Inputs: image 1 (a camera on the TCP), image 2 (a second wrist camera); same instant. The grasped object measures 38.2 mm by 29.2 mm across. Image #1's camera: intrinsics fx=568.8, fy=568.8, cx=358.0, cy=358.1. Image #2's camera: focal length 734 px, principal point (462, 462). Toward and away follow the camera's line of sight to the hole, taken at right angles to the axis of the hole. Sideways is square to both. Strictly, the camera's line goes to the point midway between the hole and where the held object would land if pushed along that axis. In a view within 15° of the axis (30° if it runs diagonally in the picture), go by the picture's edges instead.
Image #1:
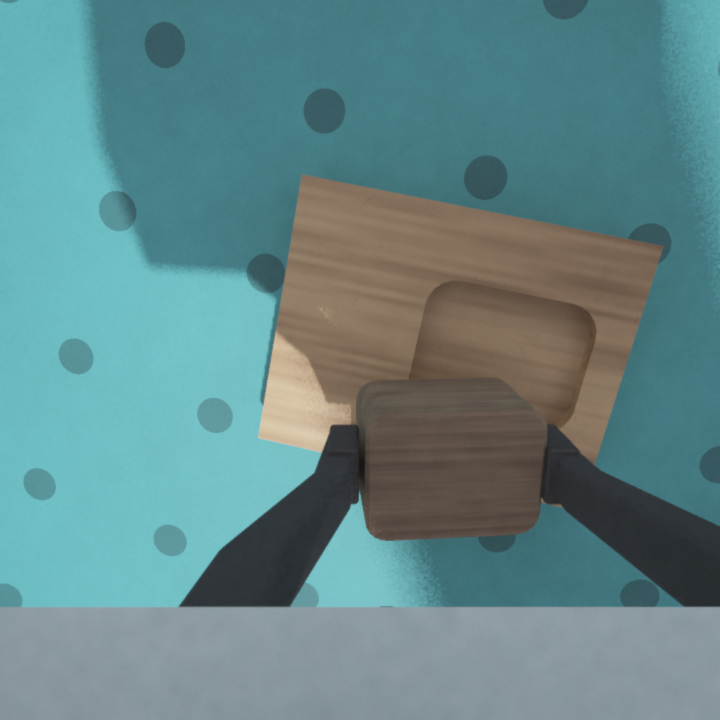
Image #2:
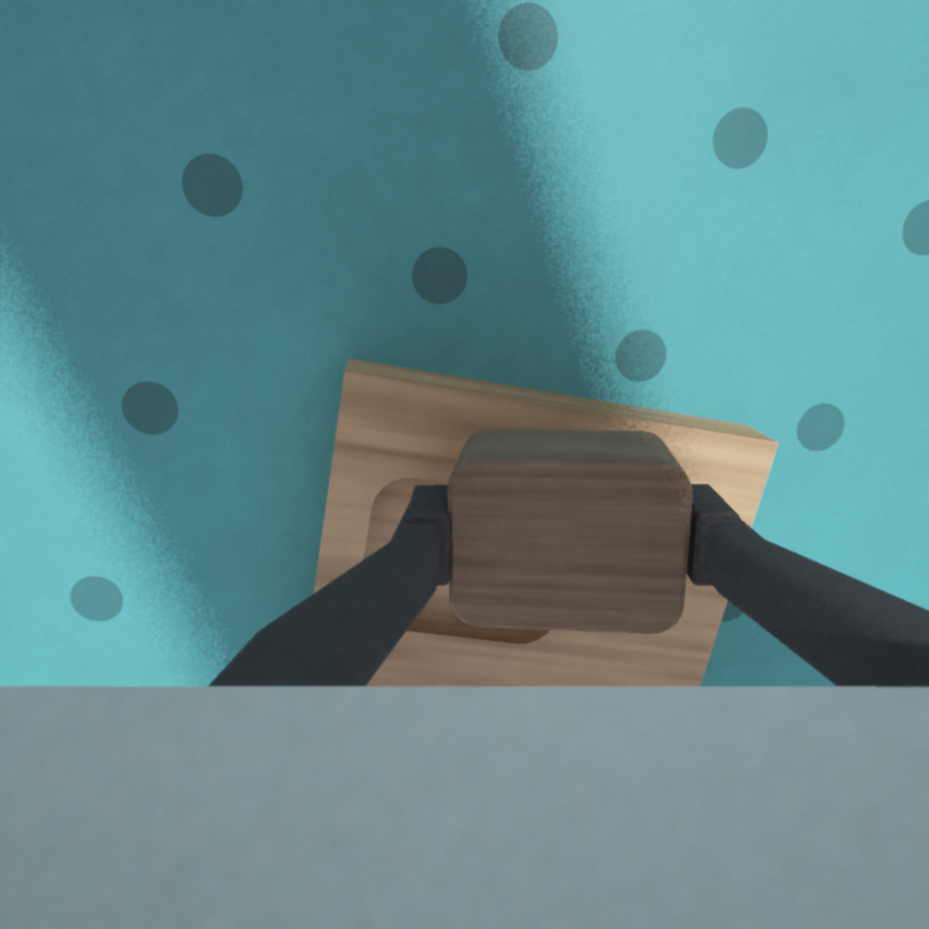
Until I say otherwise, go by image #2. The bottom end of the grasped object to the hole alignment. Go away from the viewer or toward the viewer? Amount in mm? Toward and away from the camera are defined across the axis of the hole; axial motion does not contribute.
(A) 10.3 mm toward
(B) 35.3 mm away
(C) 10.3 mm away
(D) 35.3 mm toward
C
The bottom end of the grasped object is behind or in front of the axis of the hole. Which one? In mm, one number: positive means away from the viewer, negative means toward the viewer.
-10.3
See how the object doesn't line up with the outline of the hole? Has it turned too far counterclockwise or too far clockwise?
counterclockwise
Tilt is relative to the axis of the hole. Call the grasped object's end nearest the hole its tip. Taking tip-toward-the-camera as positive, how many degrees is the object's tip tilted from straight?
-7 degrees
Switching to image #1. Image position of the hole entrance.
(500, 358)
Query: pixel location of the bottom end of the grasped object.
(432, 433)
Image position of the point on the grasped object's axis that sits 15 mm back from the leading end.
(446, 459)
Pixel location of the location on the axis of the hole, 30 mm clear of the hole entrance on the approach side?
(519, 388)
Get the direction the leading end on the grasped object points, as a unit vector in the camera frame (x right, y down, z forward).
[-0.09, -0.26, 0.96]
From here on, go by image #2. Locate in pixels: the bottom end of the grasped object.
(562, 503)
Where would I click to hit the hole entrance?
(468, 564)
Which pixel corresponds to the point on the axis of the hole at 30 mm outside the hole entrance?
(485, 640)
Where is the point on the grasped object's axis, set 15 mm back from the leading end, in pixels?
(564, 530)
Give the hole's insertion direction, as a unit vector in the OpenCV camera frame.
[-0.09, -0.31, 0.95]
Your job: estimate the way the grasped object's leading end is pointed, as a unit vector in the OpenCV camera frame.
[0.10, -0.26, 0.96]
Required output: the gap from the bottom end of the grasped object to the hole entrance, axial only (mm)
11.2 mm
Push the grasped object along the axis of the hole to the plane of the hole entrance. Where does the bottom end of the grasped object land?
(550, 483)
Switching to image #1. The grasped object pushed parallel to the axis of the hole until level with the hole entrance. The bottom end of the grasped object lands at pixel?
(431, 419)
